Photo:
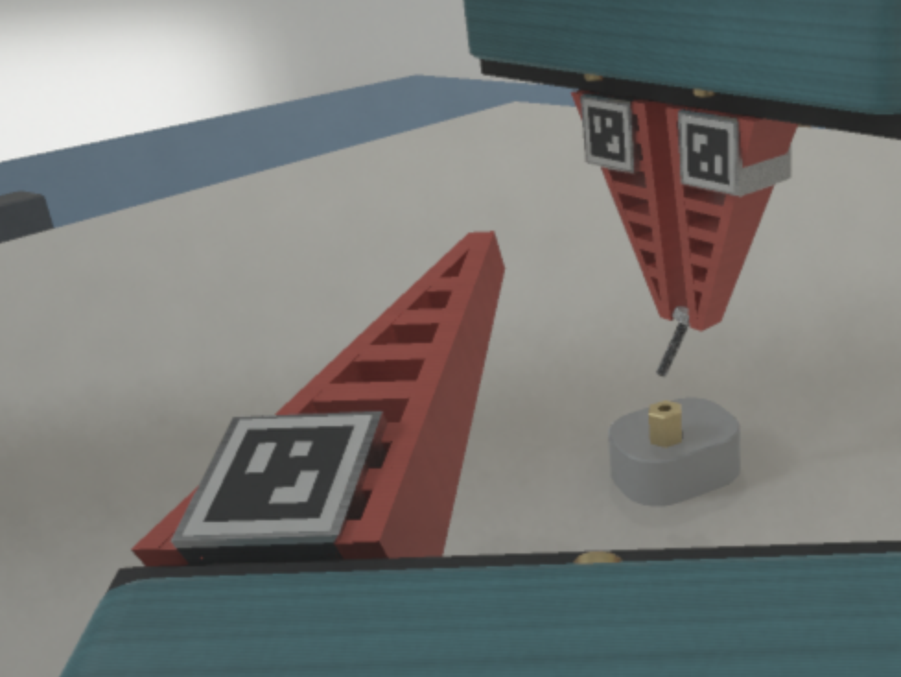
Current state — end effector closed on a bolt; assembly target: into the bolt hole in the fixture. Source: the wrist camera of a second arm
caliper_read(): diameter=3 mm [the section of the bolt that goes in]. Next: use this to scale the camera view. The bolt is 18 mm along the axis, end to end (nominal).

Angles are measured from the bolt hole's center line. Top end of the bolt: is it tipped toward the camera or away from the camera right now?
away
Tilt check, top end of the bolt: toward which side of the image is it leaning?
Right
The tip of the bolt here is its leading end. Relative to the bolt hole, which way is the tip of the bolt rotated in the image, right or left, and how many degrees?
Left, 26 degrees
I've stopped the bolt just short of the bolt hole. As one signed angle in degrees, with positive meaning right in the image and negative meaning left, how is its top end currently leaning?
26°
